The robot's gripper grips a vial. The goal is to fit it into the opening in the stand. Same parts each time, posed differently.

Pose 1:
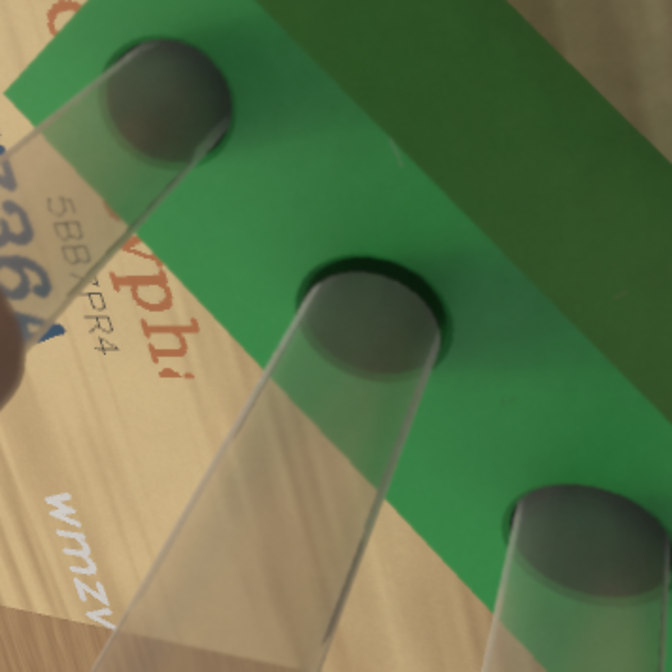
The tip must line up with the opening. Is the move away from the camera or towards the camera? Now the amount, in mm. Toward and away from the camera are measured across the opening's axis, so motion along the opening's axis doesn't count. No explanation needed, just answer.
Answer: 0 mm
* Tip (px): (370, 324)

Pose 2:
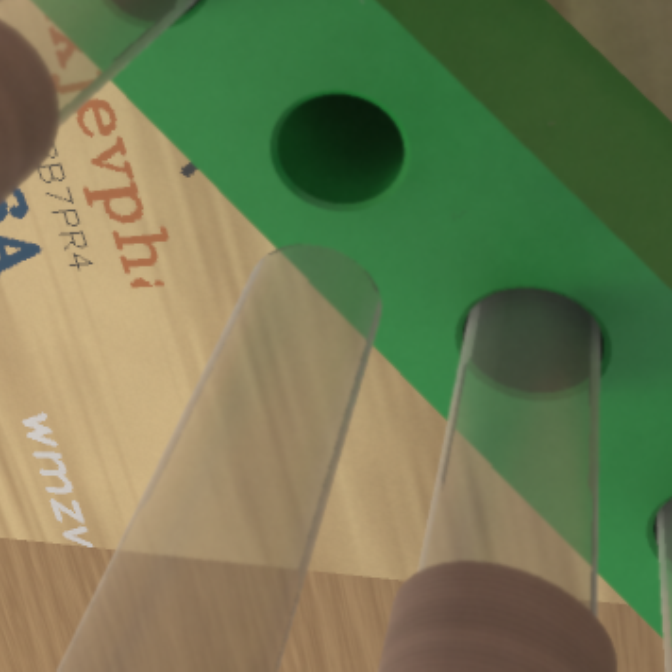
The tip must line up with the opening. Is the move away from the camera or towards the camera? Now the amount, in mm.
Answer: 7 mm towards
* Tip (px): (314, 294)

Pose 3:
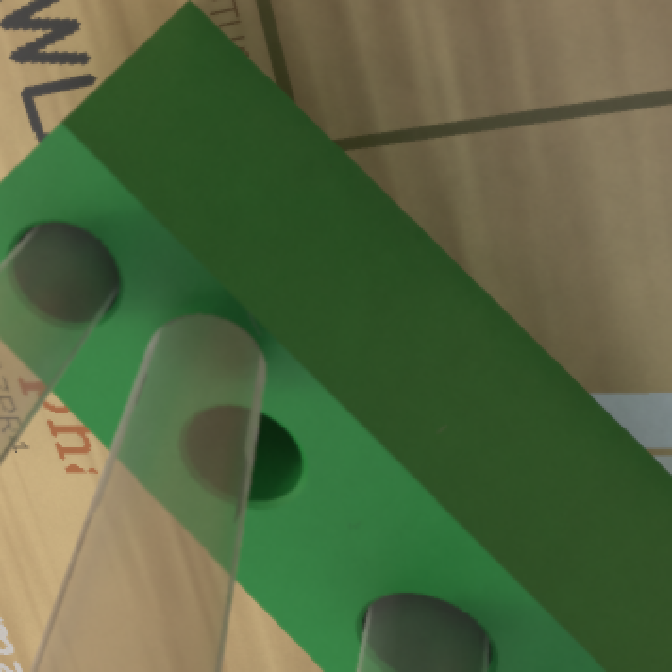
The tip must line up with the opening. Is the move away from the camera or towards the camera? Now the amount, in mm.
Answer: 12 mm away
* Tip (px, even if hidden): (205, 362)

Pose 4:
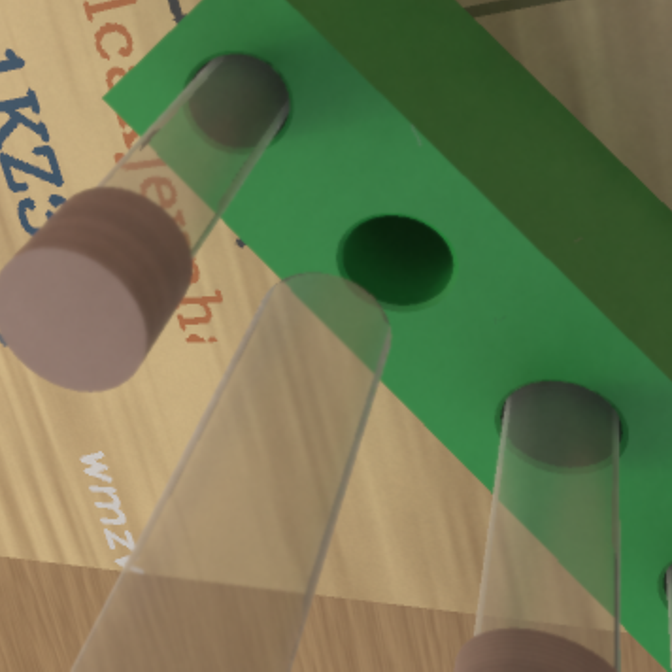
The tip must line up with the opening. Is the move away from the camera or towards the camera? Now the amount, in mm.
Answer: 11 mm away
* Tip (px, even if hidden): (324, 323)

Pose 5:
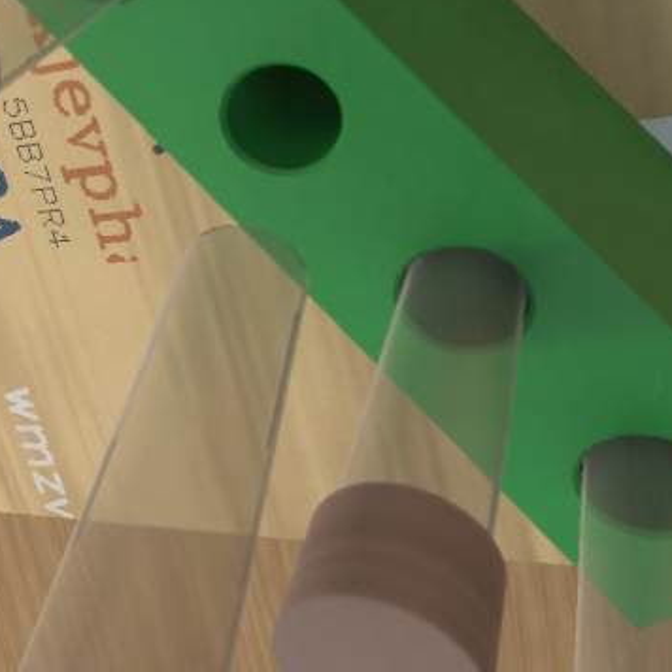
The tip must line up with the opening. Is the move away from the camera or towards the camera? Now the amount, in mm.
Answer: 6 mm towards
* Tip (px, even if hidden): (244, 272)

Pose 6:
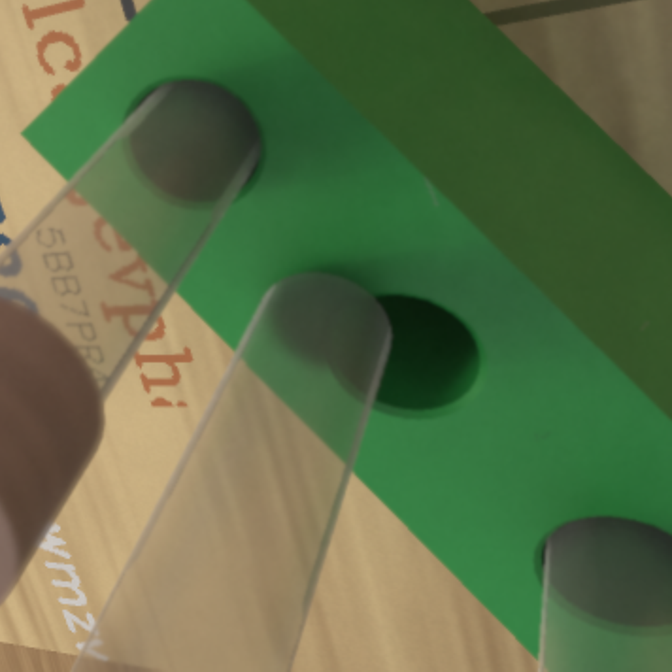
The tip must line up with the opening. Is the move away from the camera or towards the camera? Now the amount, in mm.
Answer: 1 mm away
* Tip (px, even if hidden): (324, 323)

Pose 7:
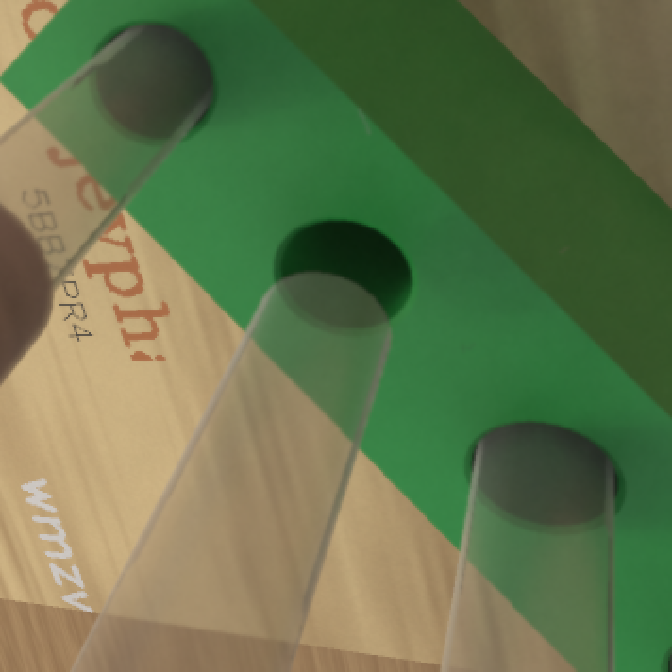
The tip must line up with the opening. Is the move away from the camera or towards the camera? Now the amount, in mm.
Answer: 0 mm
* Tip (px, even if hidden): (324, 323)

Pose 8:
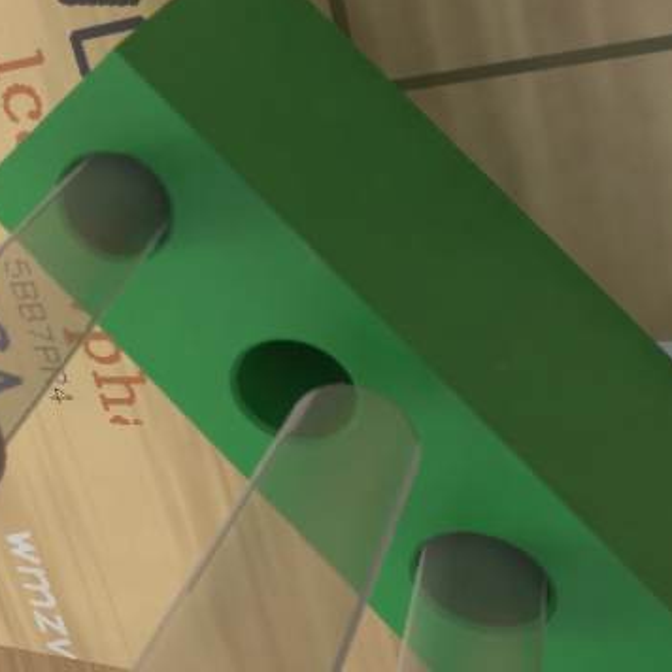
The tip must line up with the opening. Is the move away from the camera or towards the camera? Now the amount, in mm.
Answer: 4 mm away
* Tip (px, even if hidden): (354, 436)
